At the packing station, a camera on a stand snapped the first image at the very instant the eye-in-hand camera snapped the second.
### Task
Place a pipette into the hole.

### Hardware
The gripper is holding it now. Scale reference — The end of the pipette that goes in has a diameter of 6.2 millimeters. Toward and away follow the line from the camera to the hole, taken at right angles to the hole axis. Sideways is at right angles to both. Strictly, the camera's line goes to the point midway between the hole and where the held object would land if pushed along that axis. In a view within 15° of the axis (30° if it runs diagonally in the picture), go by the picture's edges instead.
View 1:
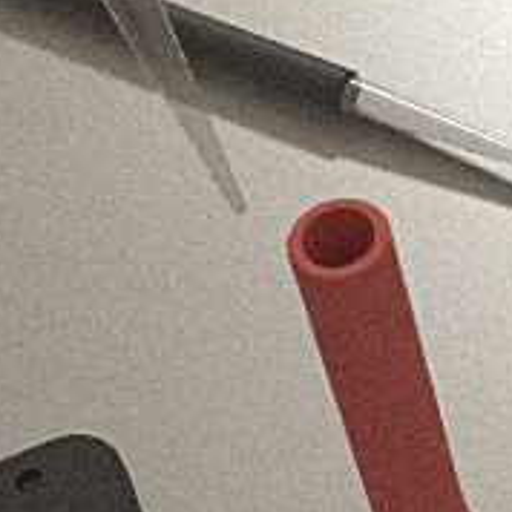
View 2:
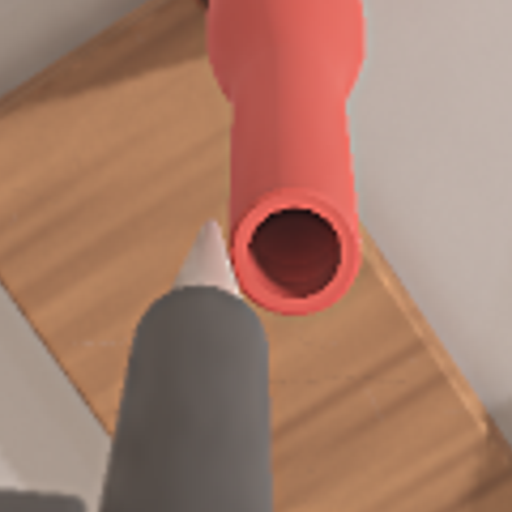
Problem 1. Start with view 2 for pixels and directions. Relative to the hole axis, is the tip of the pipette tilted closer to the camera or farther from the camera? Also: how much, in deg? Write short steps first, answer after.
If it were straight, the pipette would be seen about 15° from end-on
It's seen about 8° from end-on
Its rear end leans 15 - 8 = 7° closer to the camera, so its tip points farther from the camera
Answer: farther, 7°

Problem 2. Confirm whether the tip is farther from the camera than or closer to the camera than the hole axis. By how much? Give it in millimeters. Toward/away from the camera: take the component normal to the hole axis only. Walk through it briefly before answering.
View 2: tip at x=210, y=228, hole at x=294, y=253
View 1: tip at x=240, y=209, hole at x=338, y=237
Let g be the gap along the axis, d the offset away from view 2's camera, and s the offset to the right in view 2
s ≈ -6.1 mm
In view 2 it looks -2.0 mm out along the axis: 0.27 g + 0.96 d + 0.04 s = -2.0
In view 1 it looks 5.1 mm out along the axis: 0.6 g - 0.5 d + 0.62 s = 5.1
Solving: g = 10.8 mm, d = -4.9 mm
Answer: closer, 4.9 mm
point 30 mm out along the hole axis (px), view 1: x=278, y=35
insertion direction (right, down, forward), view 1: [0.03, 0.67, 0.75]
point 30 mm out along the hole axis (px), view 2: x=299, y=376
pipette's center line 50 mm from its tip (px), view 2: x=200, y=352
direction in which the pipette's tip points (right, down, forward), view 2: [0.00, -0.22, 0.97]
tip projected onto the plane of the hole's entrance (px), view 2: x=212, y=190
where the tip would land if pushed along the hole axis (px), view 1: x=263, y=276

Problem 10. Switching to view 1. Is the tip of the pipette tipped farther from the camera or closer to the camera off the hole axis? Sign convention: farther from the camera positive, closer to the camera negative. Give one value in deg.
-5

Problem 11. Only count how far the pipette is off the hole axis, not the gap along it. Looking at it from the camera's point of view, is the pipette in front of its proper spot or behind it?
front

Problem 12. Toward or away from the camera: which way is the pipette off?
Toward the camera
